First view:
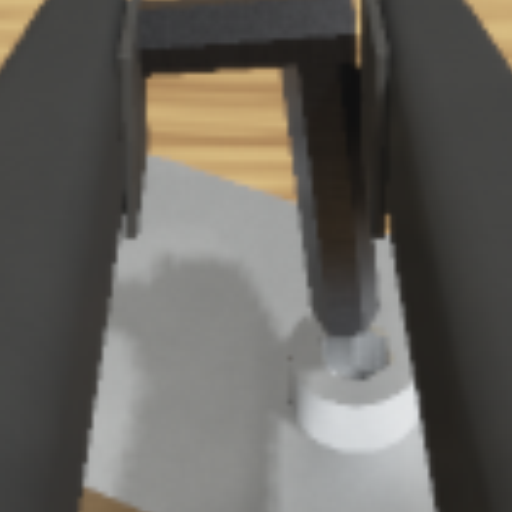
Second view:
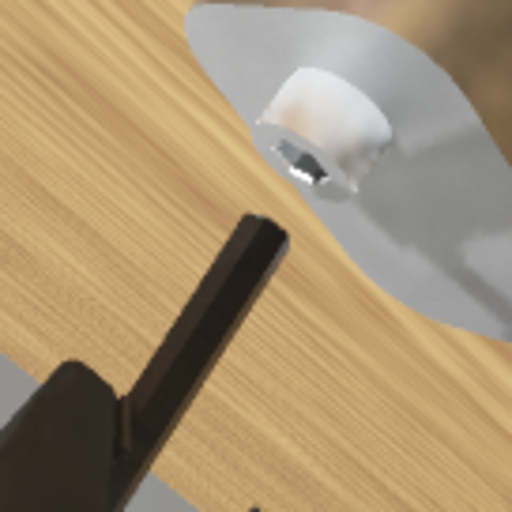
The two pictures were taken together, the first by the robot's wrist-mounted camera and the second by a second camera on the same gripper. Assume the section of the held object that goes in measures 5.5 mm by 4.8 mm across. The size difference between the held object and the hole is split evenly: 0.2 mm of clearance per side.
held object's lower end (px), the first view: [345, 313]
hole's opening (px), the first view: [355, 349]
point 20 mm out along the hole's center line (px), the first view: [352, 194]
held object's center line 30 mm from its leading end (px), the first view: [319, 66]
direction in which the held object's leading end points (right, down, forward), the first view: [0.13, 0.67, 0.73]
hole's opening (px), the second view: [300, 163]
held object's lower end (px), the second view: [269, 228]
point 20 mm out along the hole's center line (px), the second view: [179, 329]
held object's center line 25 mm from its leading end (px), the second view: [127, 449]
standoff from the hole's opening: 8 mm
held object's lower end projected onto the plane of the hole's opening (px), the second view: [314, 165]
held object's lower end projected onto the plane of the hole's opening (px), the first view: [347, 368]

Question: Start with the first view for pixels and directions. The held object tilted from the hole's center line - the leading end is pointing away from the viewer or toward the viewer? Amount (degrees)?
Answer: away, 3 degrees

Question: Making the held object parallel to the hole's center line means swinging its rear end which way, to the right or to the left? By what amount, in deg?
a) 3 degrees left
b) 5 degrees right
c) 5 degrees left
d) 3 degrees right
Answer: d

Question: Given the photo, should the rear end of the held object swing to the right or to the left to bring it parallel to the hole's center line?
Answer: right

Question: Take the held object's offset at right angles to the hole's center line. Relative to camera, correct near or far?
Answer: Far

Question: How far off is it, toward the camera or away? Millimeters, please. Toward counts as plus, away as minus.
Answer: +2 mm

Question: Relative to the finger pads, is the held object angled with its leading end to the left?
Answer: no

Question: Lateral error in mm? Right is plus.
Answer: -1 mm

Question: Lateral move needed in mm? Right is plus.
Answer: 1 mm

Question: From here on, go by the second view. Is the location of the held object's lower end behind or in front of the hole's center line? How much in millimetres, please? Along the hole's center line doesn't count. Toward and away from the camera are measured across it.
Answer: in front, 2 mm

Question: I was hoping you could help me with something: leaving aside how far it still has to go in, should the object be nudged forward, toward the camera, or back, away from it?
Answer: back

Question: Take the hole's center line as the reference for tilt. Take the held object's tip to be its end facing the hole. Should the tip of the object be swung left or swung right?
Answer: It should be swung right.

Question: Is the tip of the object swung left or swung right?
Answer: It's swung left.
